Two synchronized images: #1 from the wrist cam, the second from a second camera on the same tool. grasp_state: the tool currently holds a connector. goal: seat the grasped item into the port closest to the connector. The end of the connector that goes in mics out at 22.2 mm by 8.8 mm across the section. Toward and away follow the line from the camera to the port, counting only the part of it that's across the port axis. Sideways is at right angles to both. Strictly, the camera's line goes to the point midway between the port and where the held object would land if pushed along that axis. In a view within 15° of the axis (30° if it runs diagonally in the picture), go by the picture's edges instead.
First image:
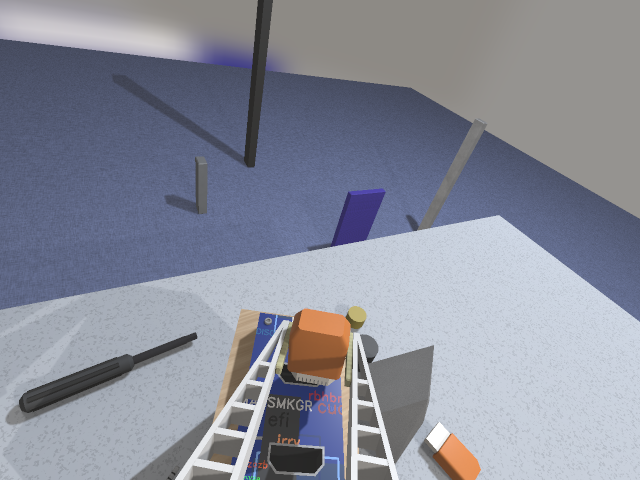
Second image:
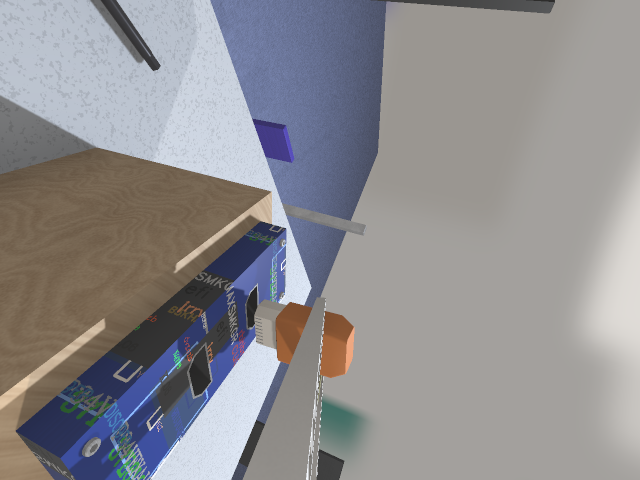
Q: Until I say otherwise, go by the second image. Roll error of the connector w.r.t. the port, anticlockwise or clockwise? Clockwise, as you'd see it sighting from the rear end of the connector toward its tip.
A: Clockwise

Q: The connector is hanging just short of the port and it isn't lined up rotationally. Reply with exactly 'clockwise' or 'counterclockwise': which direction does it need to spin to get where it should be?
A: counterclockwise

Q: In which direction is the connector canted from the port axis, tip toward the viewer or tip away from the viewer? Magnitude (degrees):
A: Away, 6°

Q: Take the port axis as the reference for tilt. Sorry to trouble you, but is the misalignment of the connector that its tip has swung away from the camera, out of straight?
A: Yes

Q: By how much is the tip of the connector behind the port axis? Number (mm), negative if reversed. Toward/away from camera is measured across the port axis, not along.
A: 2.7

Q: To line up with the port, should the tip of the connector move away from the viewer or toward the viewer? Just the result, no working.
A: Toward

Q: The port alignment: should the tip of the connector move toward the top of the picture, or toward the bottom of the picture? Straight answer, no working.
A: Up

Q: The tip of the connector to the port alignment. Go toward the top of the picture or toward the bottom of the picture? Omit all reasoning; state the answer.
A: Up

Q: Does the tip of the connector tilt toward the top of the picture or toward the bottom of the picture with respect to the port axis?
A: Down

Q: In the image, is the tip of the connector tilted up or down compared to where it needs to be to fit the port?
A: down
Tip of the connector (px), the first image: (313, 374)
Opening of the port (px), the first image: (301, 374)
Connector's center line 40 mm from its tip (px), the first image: (321, 328)
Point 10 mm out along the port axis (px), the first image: (305, 364)
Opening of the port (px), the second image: (252, 309)
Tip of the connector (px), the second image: (260, 323)
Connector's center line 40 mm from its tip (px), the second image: (340, 347)
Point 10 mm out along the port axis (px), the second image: (271, 316)
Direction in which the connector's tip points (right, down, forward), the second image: [-0.93, -0.16, 0.34]
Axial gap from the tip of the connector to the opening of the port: 5.3 mm
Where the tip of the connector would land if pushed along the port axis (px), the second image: (250, 320)
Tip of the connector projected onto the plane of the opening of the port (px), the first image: (311, 379)

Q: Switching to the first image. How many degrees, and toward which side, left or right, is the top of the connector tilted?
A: 6 degrees, left
